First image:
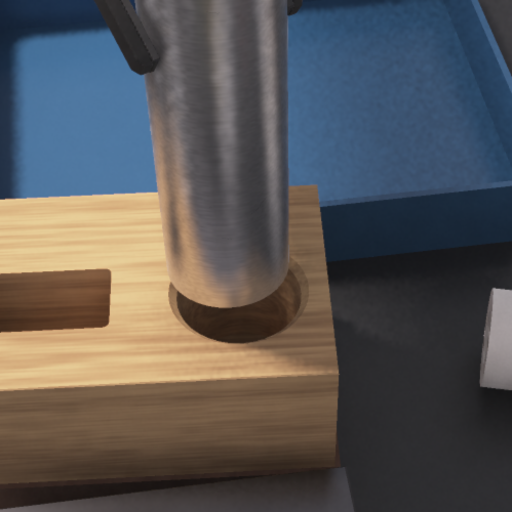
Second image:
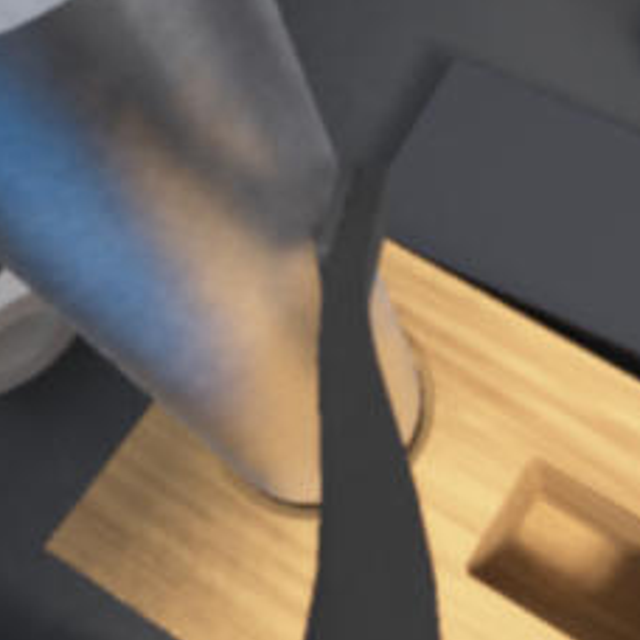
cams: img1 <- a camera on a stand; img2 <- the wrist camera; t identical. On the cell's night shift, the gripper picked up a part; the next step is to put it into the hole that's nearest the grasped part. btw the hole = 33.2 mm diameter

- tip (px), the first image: [228, 262]
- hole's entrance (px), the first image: [238, 290]
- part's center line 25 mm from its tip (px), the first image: [223, 189]
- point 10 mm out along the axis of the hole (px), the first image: [237, 264]
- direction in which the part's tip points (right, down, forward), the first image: [0.01, 0.64, 0.77]
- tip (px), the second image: [318, 400]
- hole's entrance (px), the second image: [321, 404]
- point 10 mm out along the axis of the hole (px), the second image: [309, 387]
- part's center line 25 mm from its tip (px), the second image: [284, 350]
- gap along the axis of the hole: 0.0098 m
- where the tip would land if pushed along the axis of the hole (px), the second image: [329, 416]
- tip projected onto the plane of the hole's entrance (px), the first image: [229, 288]
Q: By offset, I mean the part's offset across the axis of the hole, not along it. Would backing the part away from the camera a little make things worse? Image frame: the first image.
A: Yes
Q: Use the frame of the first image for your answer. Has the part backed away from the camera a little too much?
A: Yes
